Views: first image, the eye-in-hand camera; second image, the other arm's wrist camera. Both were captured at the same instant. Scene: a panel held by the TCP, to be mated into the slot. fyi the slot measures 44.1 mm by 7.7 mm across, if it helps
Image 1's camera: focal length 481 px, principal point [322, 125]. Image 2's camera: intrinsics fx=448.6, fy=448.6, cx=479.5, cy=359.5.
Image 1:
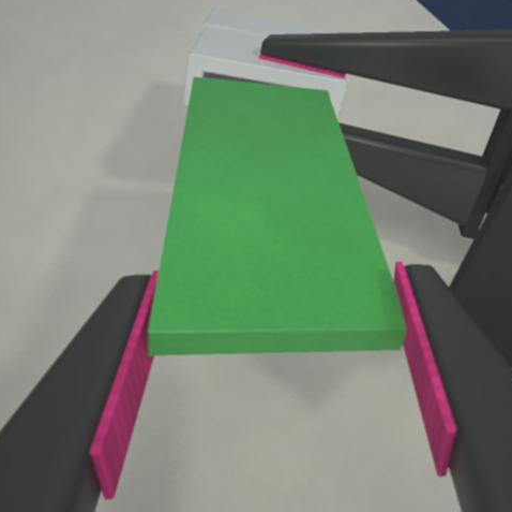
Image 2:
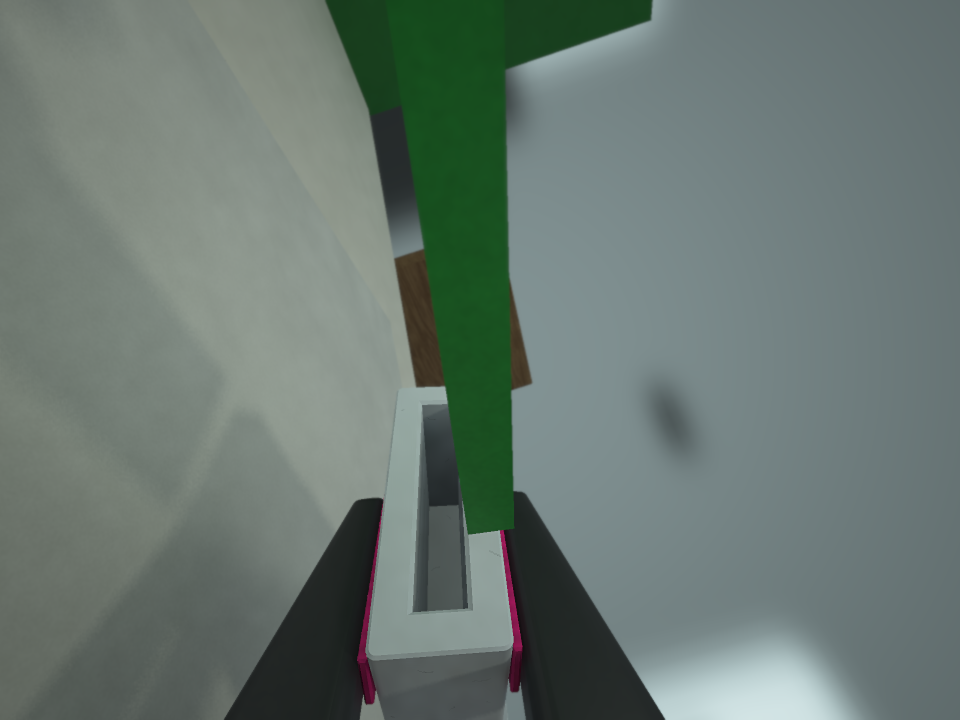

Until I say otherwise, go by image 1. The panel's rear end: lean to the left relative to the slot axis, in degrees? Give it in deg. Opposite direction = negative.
-5
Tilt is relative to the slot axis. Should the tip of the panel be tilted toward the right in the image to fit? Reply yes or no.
yes
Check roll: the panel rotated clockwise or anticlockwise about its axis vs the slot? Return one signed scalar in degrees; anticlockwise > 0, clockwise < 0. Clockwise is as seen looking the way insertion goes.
+2
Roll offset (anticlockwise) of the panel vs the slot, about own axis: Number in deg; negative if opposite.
+2
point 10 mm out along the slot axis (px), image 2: [437, 441]
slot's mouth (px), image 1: [265, 93]
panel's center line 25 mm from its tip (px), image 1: [265, 133]
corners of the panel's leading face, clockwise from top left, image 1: [193, 76], [327, 90], [323, 106], [192, 93]
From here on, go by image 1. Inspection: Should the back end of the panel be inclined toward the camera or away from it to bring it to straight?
The back end should be inclined 5° toward the camera.
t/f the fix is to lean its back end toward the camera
true
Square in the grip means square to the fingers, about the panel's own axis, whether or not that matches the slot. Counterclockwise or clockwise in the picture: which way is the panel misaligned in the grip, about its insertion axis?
clockwise
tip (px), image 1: [261, 91]
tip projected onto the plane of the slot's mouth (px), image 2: [473, 472]
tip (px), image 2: [474, 411]
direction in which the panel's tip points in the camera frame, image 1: [-0.15, -0.52, 0.84]
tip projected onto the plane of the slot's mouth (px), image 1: [263, 76]
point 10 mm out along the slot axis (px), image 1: [264, 104]
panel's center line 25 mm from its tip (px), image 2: [461, 278]
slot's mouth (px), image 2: [439, 481]
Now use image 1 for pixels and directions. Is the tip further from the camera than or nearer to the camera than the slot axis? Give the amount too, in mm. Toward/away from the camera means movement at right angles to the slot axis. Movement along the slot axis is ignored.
6.2 mm nearer
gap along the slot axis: 14.7 mm
